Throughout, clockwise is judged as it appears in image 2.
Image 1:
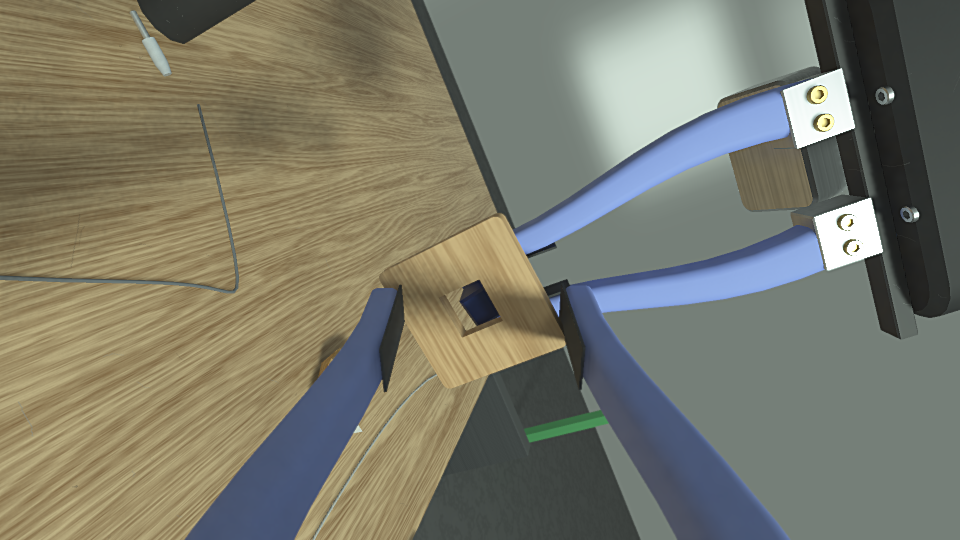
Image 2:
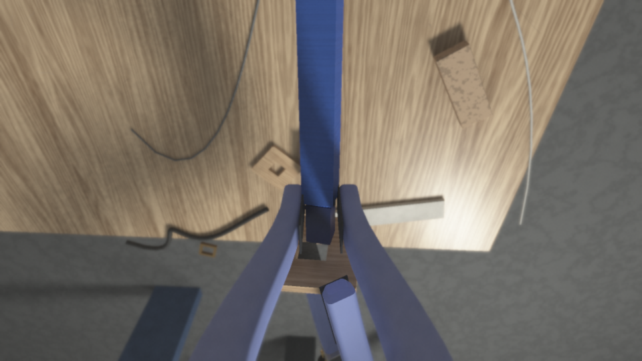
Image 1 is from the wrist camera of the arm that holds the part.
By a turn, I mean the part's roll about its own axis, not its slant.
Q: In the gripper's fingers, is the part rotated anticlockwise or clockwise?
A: Clockwise
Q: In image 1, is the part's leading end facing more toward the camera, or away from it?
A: Away
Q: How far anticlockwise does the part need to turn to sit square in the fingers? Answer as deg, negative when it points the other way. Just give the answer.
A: 29
